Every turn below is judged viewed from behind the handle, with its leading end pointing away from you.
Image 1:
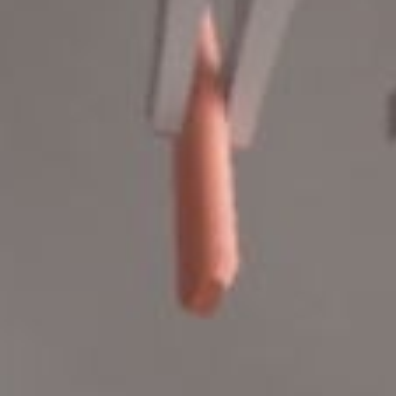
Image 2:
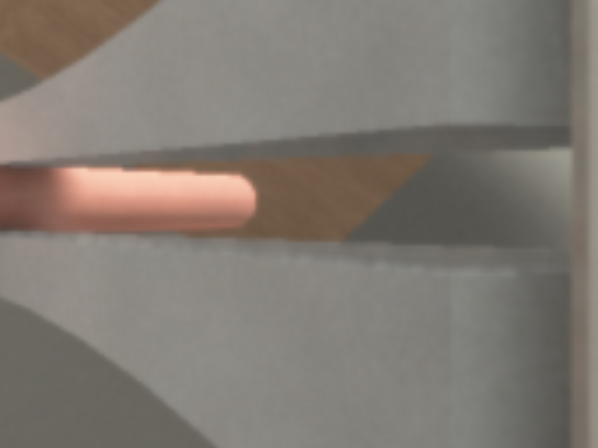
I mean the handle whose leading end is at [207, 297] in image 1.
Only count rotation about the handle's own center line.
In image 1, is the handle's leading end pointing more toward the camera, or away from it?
Toward
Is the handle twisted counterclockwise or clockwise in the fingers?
Counterclockwise
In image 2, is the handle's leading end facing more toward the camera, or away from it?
Away
